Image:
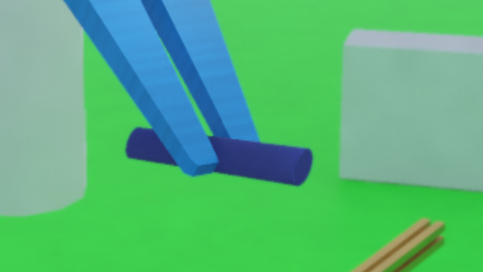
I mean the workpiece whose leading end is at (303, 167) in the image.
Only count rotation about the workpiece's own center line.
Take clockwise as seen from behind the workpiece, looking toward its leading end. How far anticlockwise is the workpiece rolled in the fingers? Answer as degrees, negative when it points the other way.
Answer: +28.6
